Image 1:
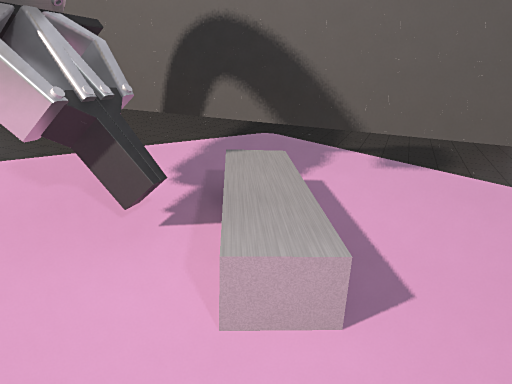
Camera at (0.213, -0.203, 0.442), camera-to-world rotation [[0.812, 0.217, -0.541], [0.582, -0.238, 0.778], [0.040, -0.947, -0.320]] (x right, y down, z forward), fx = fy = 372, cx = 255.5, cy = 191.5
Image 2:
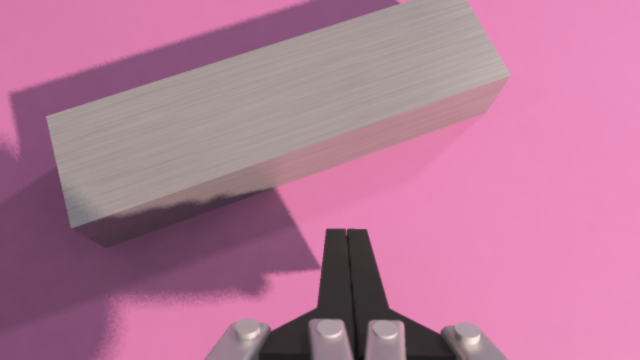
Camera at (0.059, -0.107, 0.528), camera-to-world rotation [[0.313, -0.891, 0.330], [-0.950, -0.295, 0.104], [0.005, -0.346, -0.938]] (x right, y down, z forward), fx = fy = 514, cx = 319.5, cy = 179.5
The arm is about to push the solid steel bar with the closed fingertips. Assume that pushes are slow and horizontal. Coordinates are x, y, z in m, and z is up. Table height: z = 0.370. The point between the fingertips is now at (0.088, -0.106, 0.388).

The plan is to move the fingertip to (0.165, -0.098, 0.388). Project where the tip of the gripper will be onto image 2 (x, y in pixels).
(392, 29)

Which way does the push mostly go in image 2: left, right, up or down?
up

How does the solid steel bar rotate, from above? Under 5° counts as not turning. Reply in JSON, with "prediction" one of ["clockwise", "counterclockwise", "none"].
{"prediction": "counterclockwise"}
